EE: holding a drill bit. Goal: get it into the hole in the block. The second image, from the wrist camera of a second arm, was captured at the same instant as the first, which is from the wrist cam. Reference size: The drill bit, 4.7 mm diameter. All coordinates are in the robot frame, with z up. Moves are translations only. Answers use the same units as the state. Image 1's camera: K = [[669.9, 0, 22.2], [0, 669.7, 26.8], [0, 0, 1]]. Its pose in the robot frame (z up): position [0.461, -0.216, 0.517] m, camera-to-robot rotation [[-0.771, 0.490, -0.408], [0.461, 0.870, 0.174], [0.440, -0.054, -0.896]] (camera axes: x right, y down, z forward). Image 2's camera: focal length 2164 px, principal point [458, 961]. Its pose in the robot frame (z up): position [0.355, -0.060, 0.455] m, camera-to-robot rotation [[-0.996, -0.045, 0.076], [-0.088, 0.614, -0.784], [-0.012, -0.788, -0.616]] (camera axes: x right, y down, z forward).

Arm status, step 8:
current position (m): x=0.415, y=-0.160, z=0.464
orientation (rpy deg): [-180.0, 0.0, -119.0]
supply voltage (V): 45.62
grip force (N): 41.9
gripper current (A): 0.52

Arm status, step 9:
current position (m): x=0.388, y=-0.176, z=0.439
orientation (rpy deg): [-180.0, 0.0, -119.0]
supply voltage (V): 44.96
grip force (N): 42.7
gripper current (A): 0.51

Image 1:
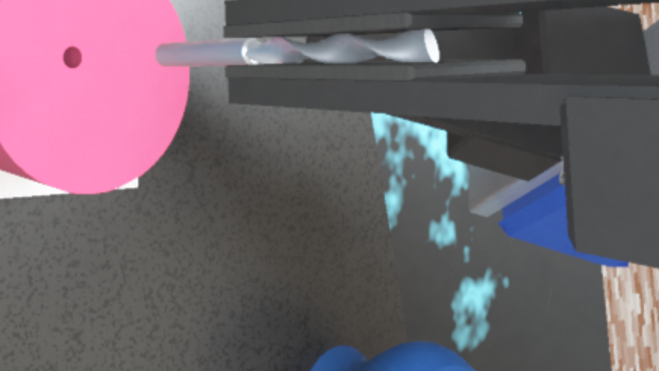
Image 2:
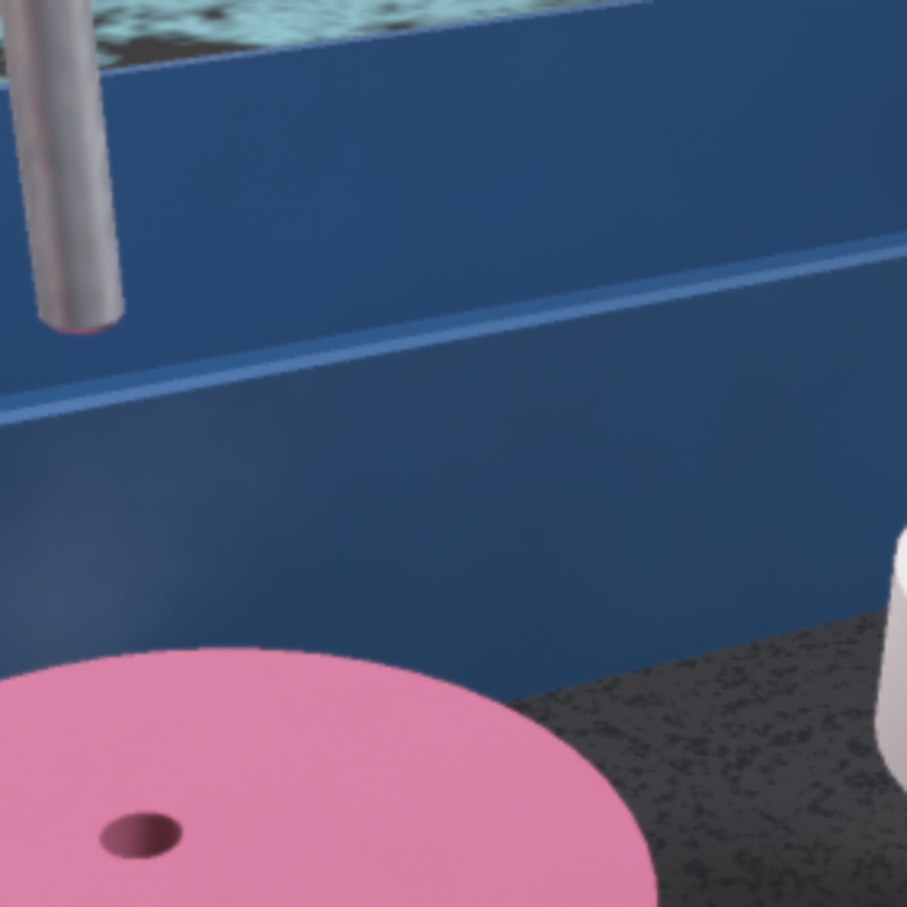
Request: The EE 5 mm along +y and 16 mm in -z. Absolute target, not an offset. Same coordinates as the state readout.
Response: x=0.388, y=-0.171, z=0.423
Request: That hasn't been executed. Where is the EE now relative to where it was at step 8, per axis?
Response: x=-0.027, y=-0.016, z=-0.025
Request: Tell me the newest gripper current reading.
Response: 0.51 A
